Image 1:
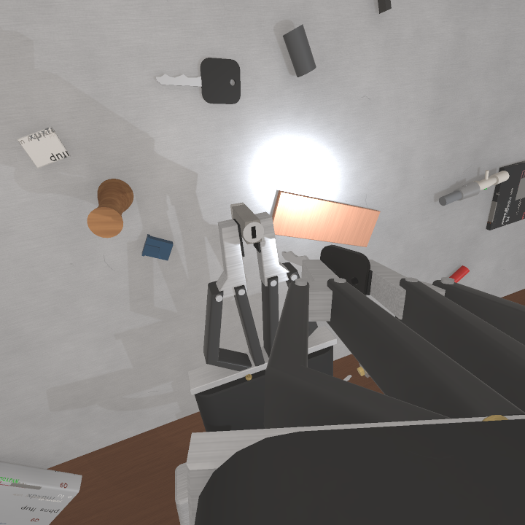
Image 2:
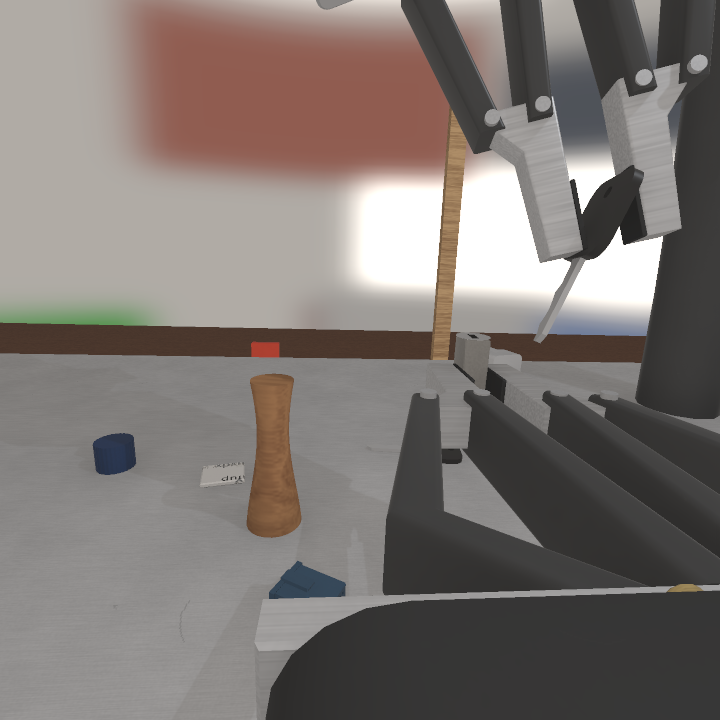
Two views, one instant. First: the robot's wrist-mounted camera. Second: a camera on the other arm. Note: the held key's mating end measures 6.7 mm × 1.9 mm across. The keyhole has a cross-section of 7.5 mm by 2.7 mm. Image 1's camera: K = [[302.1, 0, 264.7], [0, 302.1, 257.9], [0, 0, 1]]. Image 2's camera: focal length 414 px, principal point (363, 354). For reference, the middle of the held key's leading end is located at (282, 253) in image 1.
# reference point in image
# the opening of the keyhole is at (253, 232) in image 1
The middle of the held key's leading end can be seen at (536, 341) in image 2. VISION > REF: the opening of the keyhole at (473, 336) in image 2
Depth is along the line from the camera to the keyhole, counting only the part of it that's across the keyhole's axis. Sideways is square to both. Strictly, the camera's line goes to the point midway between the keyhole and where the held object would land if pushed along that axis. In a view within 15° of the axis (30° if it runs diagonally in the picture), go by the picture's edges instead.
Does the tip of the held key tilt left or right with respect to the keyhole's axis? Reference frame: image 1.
left
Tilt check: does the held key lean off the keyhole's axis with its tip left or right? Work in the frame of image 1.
left
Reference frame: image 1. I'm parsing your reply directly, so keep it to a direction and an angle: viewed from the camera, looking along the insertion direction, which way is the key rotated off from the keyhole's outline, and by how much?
clockwise 8°
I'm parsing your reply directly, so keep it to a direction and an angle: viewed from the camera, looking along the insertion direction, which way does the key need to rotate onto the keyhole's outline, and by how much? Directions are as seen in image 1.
counterclockwise 8°
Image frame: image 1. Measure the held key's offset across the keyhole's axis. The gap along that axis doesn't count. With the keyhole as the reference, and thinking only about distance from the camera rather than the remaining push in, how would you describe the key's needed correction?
Closer to the camera
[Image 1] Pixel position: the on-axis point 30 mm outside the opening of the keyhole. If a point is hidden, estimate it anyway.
(272, 254)
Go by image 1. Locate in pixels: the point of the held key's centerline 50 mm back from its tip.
(353, 279)
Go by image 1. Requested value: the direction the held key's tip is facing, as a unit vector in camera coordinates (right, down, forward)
[-0.65, -0.27, 0.71]
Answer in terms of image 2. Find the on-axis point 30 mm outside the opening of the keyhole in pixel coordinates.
(481, 254)
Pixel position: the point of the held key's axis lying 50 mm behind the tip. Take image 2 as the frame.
(609, 199)
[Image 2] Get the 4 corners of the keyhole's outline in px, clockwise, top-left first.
(466, 334), (473, 334), (479, 338), (472, 338)
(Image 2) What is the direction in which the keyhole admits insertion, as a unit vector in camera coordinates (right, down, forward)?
[-0.03, 0.96, 0.26]
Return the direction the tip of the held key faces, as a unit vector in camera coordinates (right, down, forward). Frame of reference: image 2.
[-0.40, 0.90, 0.16]
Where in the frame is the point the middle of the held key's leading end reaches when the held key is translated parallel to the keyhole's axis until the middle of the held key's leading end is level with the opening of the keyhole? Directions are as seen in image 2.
(535, 348)
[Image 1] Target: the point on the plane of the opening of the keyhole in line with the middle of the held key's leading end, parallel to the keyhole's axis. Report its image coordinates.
(281, 251)
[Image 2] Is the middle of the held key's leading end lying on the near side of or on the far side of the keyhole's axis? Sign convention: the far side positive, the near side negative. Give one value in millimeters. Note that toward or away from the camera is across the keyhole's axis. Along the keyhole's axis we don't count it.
-8.9
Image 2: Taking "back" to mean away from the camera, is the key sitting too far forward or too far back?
too far forward
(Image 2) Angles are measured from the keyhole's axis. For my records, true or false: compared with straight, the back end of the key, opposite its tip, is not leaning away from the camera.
False
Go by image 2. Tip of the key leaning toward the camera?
Yes
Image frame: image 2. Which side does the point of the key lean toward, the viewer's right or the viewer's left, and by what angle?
The viewer's left, 18°
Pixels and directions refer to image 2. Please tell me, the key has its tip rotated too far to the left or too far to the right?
Too far to the left.
